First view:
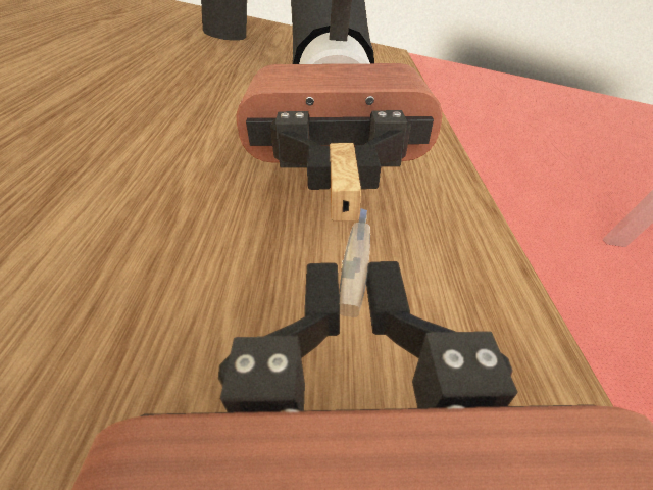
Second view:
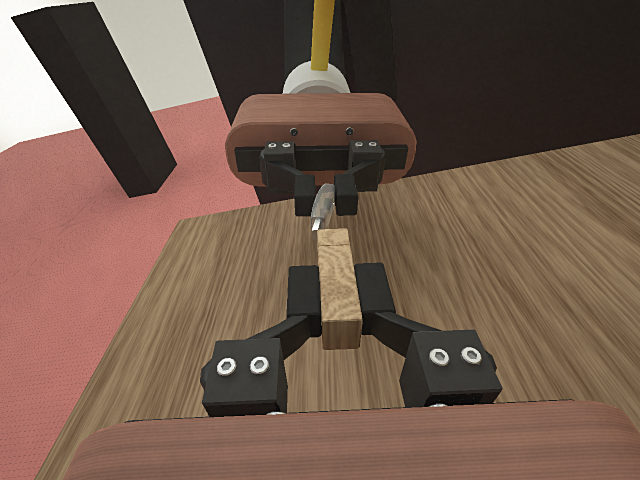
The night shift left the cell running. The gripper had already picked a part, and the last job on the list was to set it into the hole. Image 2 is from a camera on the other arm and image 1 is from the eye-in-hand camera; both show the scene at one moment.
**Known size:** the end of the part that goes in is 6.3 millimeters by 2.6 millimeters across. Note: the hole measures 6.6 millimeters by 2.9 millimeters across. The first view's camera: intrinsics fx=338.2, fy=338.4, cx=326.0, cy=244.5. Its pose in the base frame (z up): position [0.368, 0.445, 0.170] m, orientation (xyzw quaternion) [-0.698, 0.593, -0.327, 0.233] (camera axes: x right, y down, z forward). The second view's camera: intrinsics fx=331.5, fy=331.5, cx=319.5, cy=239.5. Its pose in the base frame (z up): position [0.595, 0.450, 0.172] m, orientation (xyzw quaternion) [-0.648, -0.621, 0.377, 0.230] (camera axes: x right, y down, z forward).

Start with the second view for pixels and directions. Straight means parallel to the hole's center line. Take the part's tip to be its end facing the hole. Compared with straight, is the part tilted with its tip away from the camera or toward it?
It's tilted with its tip toward the camera.
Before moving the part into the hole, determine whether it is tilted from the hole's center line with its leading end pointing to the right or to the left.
left
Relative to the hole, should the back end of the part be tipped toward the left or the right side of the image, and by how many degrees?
Toward the left side, 10 degrees
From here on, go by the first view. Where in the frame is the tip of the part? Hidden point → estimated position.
(363, 214)
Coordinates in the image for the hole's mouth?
(345, 206)
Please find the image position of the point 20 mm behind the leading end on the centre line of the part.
(358, 249)
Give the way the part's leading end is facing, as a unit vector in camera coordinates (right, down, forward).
[0.18, -0.74, 0.65]
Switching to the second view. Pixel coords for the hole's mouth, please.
(332, 243)
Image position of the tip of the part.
(314, 235)
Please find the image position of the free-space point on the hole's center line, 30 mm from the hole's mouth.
(328, 203)
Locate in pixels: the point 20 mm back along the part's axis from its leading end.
(321, 213)
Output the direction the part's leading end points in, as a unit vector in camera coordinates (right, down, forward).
[-0.15, 0.54, -0.83]
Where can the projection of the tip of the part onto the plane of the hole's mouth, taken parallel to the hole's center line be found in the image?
(315, 244)
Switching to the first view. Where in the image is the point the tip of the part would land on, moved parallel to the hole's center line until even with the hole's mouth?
(362, 206)
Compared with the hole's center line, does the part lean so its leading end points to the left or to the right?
right
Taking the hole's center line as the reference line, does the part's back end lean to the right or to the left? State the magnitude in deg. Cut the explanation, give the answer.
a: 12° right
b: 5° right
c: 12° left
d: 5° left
c
